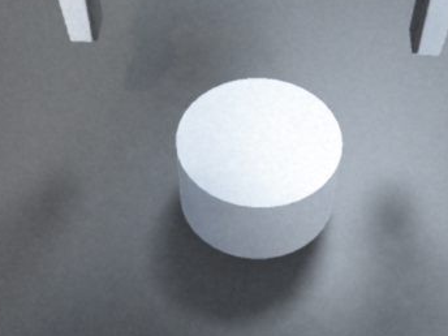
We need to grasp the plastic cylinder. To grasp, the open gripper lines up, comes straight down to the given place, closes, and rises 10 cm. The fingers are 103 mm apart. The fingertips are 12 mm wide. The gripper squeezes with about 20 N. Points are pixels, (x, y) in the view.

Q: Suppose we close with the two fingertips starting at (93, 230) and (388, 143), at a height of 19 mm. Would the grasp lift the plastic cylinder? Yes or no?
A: Yes
